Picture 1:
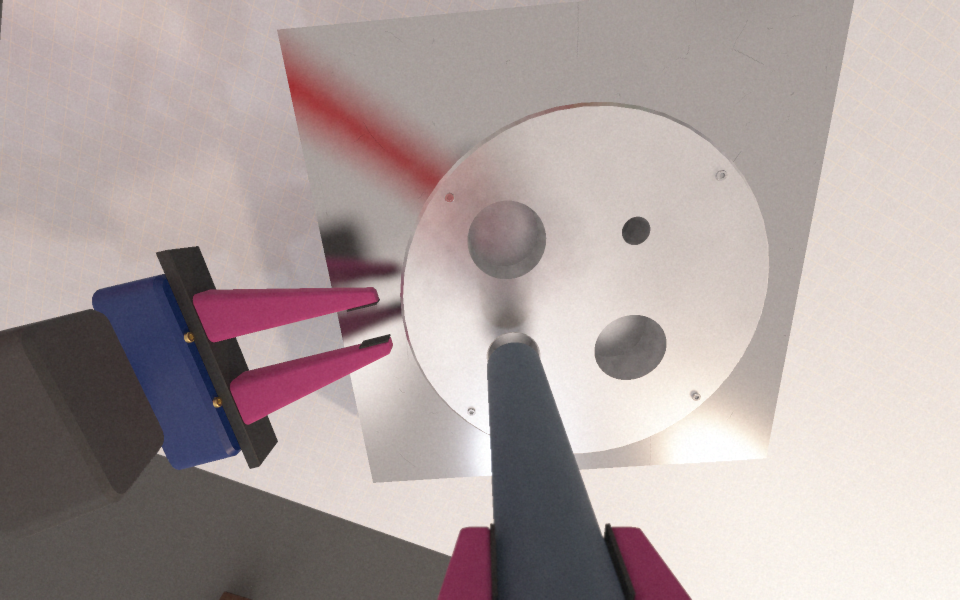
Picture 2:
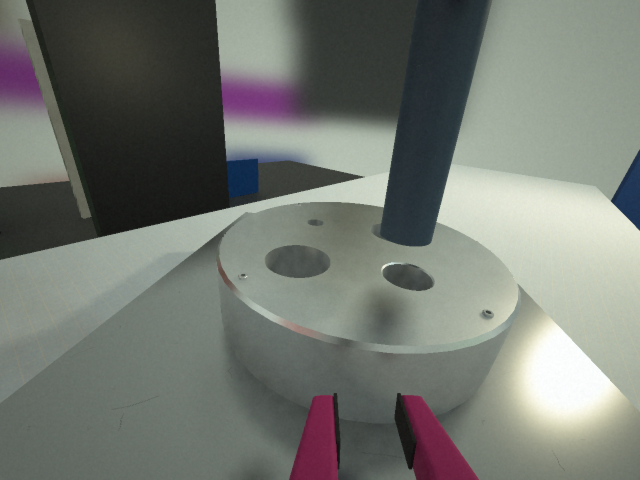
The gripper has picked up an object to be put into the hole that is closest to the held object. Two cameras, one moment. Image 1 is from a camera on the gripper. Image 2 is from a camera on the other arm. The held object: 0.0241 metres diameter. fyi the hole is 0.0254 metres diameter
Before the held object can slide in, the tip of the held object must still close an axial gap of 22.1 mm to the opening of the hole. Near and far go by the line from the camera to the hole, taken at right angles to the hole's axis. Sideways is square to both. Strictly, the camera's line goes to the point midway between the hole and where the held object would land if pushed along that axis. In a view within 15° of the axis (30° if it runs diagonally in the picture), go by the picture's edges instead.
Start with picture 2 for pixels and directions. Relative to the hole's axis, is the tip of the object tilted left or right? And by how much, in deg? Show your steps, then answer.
Tip at [405, 235]
50 mm back along its center line: [428, 121]
If it were straight, that would be at [431, 122]
The difference has a component of 3.2 px left
At about 2.63 px/mm, that's 3.2 / 2.63 = 1.2 mm
Its back end leans asin(1.2 / 50) = 1° that way, so its tip points right
Answer: 1° right

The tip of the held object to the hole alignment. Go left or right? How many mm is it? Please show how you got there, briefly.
Tip at [405, 235], hole at [407, 275]
Gap along the axis ≈ 22.1 mm
Pushed straight in, it lands at [396, 274]
Its miss has a component of 11.1 px left
Scale that way ≈ 2.04 px/mm
Offset = 11.1 / 2.04 = 5.4 mm
Answer: 5.4 mm right

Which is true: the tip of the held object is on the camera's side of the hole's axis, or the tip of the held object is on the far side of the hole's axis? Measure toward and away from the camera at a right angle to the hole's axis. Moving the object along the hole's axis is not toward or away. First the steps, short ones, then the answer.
Picture 2: tip at [405, 235], hole at [407, 275]
Picture 1: tip at [514, 367], hole at [513, 356]
Let g be the gap along the axis, d the offset away from picture 2's camera, and s the offset to the right in picture 2
s ≈ -5.4 mm
In picture 2 it looks 18.0 mm out along the axis: 0.87 g + 0.49 d + 0.01 s = 18.0
In picture 1 it looks -0.5 mm across the axis (right is positive): 0.94 d - 0.34 s = -0.5
Solving: g = 22.2 mm, d = -2.5 mm
Answer: camera's side
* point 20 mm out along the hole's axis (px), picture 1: [517, 376]
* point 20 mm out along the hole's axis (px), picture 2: [416, 240]
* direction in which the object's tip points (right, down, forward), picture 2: [-0.06, 0.91, 0.41]
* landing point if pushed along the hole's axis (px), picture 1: [510, 346]

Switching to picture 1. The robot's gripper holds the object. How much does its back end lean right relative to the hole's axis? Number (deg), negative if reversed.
1
